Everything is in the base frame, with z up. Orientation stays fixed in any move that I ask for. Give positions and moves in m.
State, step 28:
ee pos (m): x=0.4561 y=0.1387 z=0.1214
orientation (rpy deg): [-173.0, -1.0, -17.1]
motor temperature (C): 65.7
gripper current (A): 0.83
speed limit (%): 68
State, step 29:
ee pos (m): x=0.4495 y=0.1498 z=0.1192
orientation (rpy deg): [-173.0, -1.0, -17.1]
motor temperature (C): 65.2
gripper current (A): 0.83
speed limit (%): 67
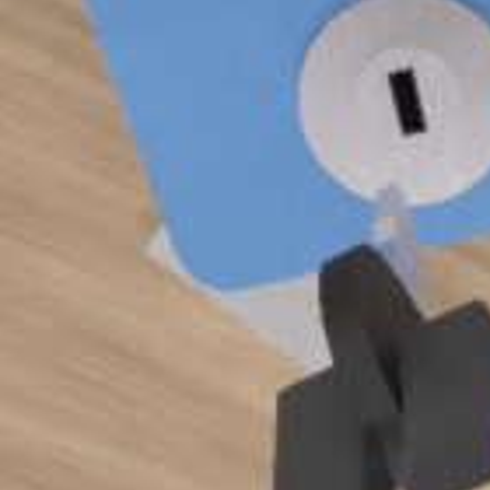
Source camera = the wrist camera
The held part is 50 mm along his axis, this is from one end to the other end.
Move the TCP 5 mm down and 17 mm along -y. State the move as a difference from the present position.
x=0.0000 y=-0.0170 z=-0.0050
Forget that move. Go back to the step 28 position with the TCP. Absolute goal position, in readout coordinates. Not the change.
x=0.4561 y=0.1387 z=0.1214
